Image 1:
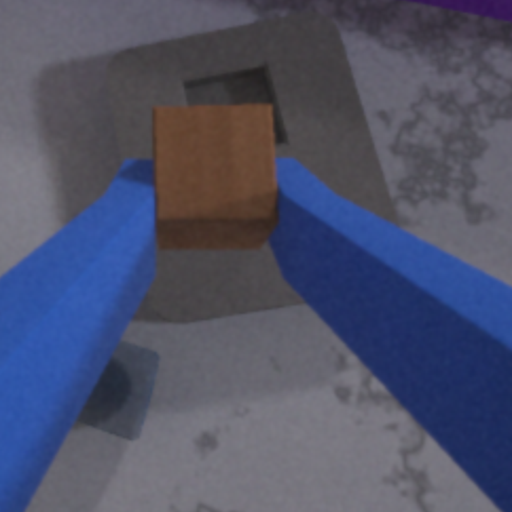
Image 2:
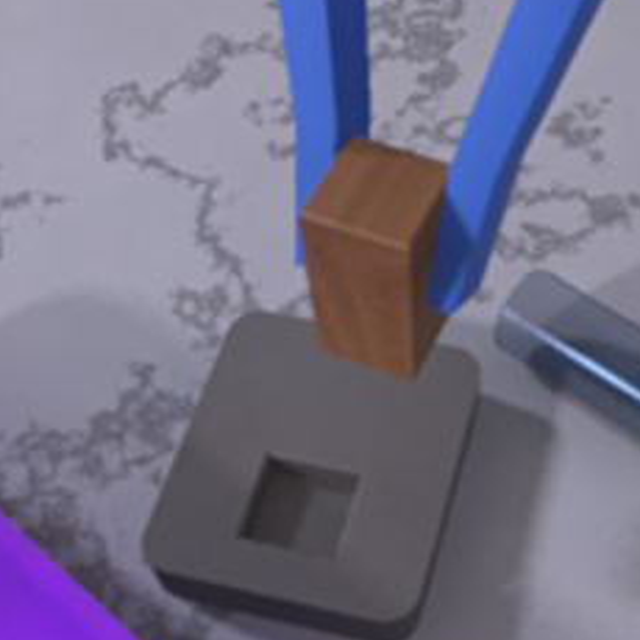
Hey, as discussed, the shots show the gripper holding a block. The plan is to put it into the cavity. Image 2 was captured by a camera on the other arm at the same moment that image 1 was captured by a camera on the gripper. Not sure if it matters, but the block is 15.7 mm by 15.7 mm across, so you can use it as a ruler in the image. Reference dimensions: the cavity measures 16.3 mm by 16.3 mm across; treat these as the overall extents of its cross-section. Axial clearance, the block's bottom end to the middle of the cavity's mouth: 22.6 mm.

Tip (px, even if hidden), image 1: [206, 201]
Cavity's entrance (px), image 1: [232, 110]
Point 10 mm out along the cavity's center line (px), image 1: [235, 95]
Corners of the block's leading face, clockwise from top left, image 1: [160, 157], [250, 156], [256, 247], [161, 246]
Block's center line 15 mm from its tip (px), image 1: [210, 181]
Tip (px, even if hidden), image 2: [387, 329]
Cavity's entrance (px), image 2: [301, 503]
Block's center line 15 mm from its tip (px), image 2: [383, 258]
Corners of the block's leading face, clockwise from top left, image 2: [365, 280], [451, 309], [411, 381], [323, 349]
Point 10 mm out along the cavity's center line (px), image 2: [294, 472]
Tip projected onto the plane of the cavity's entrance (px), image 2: [392, 415]
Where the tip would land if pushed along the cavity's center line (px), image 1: [203, 223]

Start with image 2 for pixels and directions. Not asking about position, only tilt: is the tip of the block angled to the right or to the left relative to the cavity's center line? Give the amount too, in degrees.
0°

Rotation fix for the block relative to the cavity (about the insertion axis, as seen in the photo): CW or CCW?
CCW

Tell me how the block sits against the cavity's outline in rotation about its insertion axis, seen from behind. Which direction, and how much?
Clockwise, 10 degrees

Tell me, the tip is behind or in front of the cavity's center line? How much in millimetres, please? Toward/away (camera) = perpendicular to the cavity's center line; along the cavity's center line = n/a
Behind, 15.3 mm

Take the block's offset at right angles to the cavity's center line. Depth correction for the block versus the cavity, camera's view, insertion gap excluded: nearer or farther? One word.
nearer
